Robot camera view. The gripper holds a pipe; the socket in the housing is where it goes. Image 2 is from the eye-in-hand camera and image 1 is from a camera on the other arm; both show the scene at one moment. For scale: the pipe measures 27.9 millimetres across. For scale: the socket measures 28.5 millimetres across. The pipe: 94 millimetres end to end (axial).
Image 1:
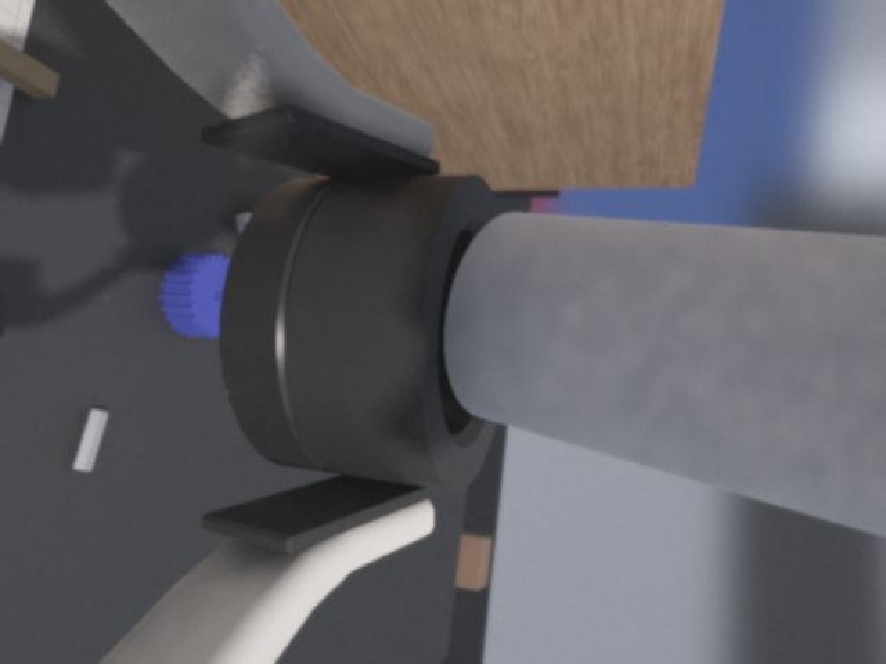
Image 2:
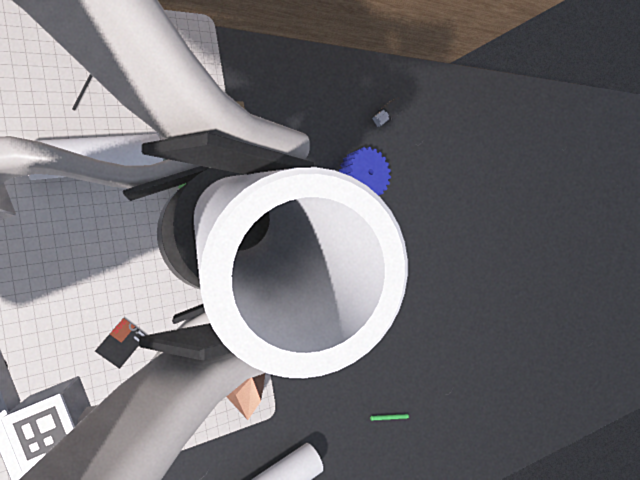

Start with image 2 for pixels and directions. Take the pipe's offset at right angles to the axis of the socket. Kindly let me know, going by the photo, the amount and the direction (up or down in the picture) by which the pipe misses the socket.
Up, 2 mm
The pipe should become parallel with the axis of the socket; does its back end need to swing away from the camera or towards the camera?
Away
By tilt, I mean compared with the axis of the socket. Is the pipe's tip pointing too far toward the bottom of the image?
No
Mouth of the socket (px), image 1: [475, 333]
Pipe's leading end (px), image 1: [506, 316]
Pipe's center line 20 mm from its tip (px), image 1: [653, 343]
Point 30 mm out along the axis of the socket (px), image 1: [708, 346]
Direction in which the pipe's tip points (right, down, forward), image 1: [-0.79, -0.16, 0.59]
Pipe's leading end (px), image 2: [238, 219]
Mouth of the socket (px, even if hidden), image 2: [238, 227]
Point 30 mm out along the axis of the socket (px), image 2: [276, 215]
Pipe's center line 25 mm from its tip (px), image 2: [247, 226]
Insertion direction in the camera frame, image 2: [-0.49, 0.09, 0.87]
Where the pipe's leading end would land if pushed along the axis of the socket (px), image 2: [233, 221]
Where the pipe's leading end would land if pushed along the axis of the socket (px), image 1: [473, 315]
